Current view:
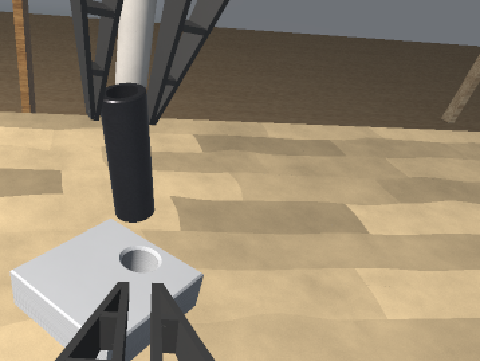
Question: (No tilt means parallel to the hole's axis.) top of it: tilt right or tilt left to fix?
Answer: right
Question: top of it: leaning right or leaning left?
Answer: left
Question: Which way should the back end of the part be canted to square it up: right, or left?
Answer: It should be canted right.
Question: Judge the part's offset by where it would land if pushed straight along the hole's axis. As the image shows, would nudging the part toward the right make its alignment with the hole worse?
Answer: No
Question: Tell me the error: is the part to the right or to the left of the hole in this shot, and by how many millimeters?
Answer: To the left, 7 millimeters
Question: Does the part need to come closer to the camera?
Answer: No.
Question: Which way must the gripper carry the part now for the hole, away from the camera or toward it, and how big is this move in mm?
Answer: Away from the camera, 5 mm.
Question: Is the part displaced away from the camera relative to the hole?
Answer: No
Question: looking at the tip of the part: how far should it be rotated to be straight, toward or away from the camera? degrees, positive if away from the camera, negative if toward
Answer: -3.6°
